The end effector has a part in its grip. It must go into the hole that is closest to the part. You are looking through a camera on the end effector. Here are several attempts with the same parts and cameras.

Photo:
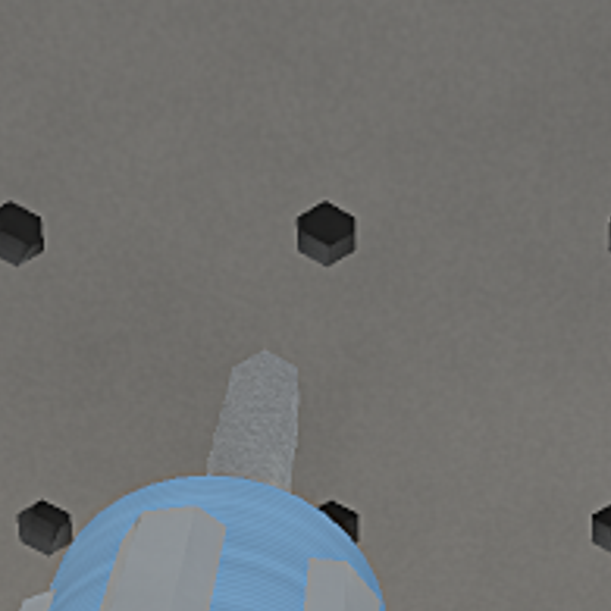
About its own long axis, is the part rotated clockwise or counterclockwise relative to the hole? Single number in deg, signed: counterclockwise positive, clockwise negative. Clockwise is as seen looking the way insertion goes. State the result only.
0.0
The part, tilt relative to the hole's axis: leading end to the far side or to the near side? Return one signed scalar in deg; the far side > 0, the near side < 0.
0.0
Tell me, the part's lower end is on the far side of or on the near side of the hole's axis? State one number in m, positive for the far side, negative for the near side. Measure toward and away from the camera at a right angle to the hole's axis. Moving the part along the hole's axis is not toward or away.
0.0054
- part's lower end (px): (266, 384)

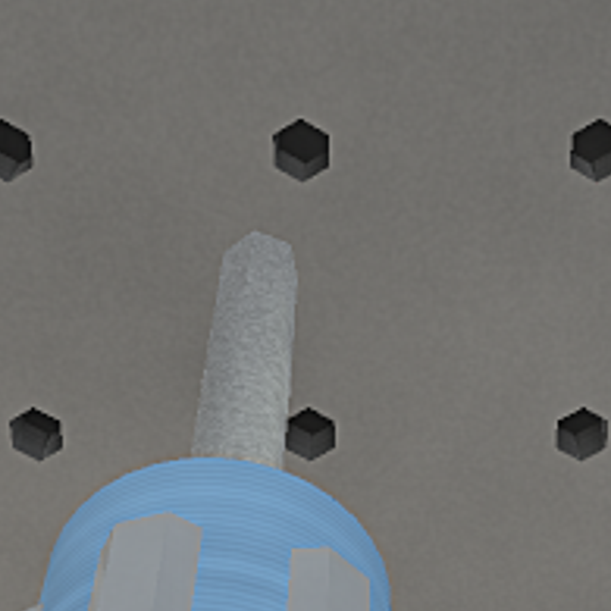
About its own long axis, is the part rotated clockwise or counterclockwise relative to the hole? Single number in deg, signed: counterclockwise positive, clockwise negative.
7.1
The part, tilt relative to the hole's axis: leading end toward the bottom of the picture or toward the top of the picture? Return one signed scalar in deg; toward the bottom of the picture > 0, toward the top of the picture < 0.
-8.6
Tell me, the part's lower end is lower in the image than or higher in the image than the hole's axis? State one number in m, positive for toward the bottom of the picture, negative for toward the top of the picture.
-0.0020
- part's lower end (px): (261, 264)
